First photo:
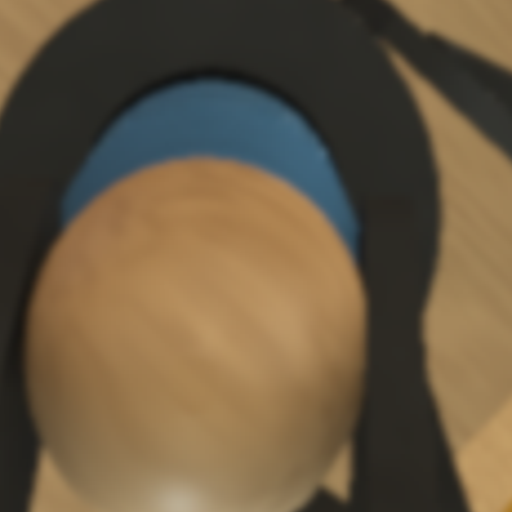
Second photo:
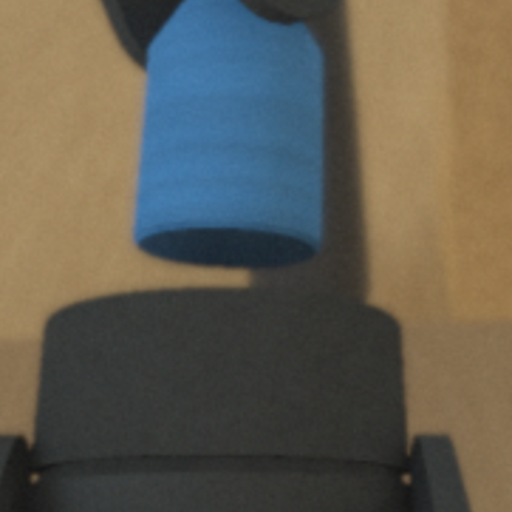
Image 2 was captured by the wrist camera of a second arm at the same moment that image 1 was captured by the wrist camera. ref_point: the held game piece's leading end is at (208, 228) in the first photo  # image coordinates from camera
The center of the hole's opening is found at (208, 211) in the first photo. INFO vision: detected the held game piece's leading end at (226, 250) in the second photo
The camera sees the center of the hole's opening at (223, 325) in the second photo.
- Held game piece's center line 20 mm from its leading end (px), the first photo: (203, 287)
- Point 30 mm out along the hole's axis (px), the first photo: (180, 301)
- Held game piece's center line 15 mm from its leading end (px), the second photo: (234, 94)
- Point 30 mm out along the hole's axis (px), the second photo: (229, 20)
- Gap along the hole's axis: 6.6 mm
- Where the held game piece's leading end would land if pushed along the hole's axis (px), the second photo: (225, 325)
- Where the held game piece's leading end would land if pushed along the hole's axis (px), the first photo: (212, 212)
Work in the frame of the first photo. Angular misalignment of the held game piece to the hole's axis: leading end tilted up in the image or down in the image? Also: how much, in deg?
Down, 0.4°
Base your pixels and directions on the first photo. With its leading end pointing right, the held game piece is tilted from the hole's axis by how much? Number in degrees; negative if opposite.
-2.1
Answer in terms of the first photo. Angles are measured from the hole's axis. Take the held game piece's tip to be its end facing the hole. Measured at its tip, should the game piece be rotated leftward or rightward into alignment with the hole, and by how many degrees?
Rightward, 2.1°
